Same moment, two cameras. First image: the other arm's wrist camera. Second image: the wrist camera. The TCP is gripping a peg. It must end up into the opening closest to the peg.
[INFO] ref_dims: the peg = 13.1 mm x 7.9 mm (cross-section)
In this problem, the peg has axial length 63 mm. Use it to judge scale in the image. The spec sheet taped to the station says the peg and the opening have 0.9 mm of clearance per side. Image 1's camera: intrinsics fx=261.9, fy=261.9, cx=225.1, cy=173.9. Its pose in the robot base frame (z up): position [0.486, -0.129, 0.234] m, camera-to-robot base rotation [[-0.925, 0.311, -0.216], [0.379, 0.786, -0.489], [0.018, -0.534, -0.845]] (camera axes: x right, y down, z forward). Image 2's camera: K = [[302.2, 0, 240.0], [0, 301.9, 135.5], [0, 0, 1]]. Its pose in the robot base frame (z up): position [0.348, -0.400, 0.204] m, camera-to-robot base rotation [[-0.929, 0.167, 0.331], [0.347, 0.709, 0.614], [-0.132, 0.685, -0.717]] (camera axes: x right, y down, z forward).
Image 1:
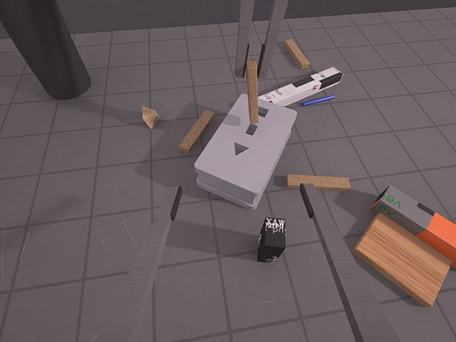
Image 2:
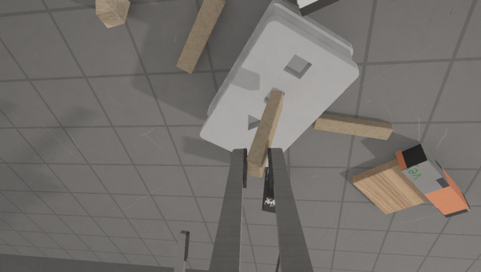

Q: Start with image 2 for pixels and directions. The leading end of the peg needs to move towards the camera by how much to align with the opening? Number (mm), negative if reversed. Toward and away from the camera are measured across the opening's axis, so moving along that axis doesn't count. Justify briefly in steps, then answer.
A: Image 2: leading end at (277, 98), opening at (273, 97)
Image 1: leading end at (253, 119), opening at (251, 129)
Let g be the gap along the axis, d the offset away from image 2's camera, and s the offset to the right in image 2
s ≈ 2.4 mm
In image 2 it looks 0.5 mm out along the axis: 0.59 g + 0.81 d - 0.01 s = 0.5
In image 1 it looks 9.7 mm out along the axis: 0.68 g - 0.72 d + 0.15 s = 9.7
Solving: g = 8.1 mm, d = -5.3 mm
So: -5.3

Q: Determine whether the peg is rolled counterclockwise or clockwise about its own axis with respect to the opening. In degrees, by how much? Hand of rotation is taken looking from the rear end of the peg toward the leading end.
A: counterclockwise, 32°
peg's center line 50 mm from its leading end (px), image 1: (251, 76)
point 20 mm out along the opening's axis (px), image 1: (253, 114)
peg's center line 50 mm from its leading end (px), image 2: (259, 151)
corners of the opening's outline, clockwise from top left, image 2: (273, 86), (285, 93), (274, 107), (262, 101)
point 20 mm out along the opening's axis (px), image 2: (272, 116)
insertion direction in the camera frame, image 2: [0.13, -0.68, 0.72]
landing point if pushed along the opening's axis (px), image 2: (277, 91)
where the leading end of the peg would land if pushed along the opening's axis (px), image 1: (252, 125)

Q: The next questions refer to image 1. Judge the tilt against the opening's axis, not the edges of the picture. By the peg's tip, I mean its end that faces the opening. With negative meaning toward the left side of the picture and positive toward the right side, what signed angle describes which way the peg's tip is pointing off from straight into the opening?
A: +8°

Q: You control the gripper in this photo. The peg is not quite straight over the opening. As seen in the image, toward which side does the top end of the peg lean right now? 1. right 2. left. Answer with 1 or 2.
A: 2

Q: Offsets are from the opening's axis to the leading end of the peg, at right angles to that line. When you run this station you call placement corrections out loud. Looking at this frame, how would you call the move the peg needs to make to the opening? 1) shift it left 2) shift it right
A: 1
